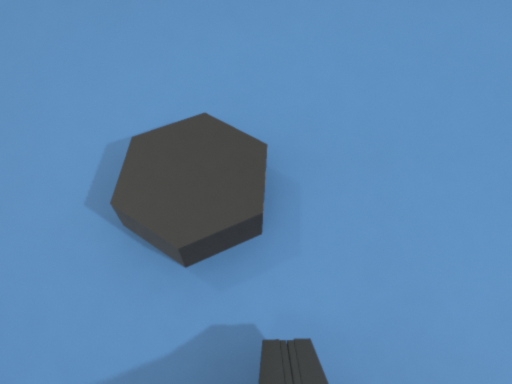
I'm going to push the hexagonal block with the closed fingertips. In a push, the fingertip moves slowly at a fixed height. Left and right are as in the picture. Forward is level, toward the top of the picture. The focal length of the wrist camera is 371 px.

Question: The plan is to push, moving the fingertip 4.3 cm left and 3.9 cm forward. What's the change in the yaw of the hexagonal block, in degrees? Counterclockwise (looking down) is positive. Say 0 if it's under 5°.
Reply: -20

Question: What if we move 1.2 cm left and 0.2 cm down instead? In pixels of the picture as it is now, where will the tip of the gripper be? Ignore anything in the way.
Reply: (243, 366)
